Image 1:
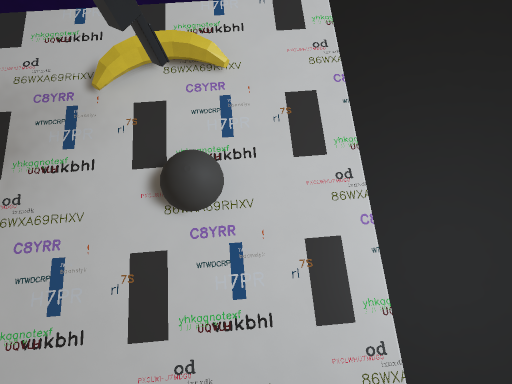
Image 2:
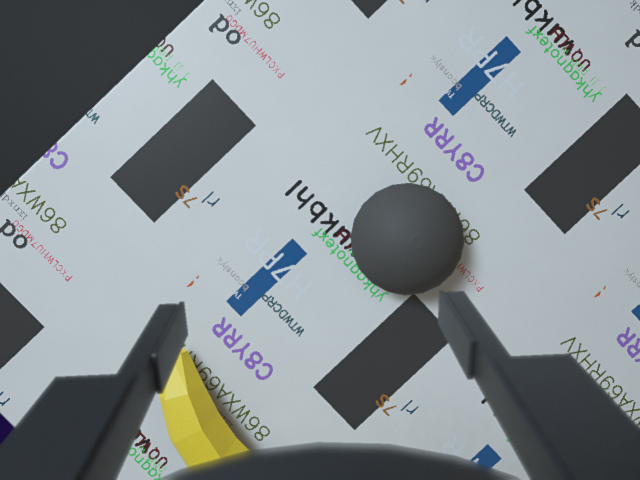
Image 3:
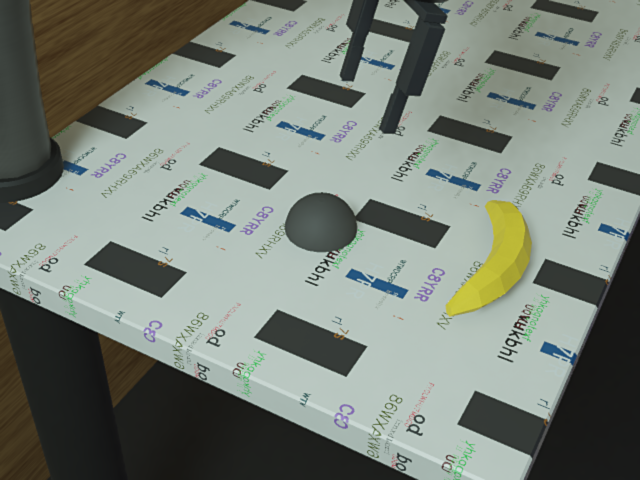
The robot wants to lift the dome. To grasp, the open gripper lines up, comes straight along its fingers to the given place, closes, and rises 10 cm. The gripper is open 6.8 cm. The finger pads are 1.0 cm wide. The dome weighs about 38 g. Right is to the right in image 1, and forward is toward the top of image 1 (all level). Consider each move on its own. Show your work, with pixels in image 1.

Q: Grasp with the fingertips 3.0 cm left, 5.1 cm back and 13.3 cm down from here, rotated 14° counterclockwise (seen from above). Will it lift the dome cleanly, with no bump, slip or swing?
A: Open fingertips: (165, 206) and (197, 144)
Their height above the table: 2.0 cm
Way in: clear.
The fingers overlap it by 1.0 cm from their tips.
They meet a corner or a slope.
That's too steep for friction to hold.
Answer: No

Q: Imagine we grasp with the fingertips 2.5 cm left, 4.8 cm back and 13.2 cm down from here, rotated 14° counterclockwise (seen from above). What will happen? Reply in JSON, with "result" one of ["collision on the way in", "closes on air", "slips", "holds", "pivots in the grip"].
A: Open fingertips: (170, 203) and (202, 141)
Their height above the table: 2.1 cm
Way in: clear.
The fingers overlap it by 1.0 cm from their tips.
They meet a corner or a slope.
That's too steep for friction to hold.
Answer: {"result": "slips"}
